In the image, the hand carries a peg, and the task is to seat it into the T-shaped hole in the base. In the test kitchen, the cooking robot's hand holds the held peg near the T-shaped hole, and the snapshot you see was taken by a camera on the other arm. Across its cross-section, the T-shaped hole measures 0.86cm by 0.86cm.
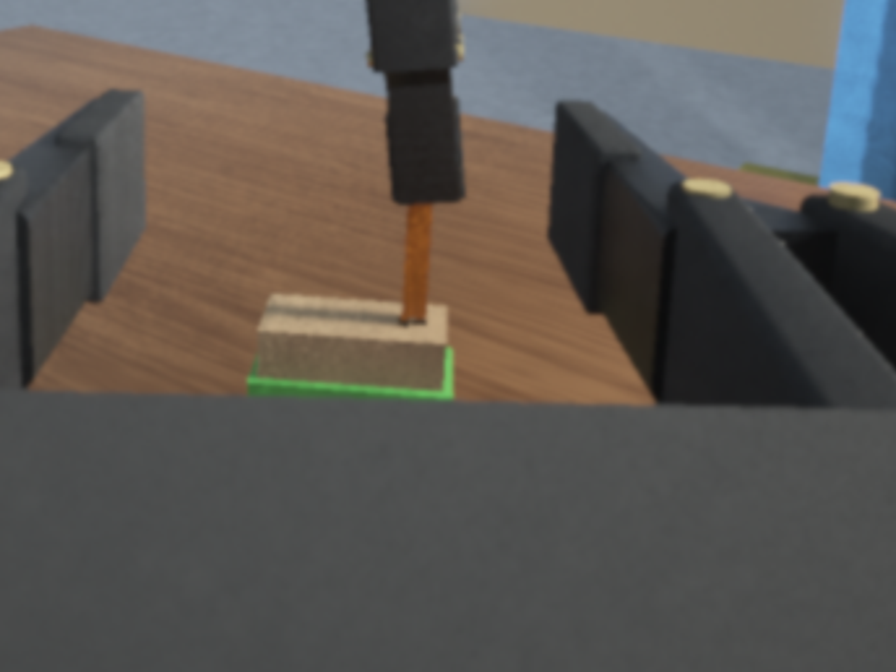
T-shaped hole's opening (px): [412, 321]
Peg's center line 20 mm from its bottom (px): [417, 255]
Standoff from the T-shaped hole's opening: 1.9 mm
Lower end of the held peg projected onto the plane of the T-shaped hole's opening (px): [413, 321]
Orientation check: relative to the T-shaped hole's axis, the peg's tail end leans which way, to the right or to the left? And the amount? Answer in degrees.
0.0 degrees
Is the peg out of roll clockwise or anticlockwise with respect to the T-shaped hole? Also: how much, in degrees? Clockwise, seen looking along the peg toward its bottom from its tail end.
Hard to tell from this view: probably between 9.0 degrees clockwise and 40.0 degrees anticlockwise. A closer look or another angle would help.
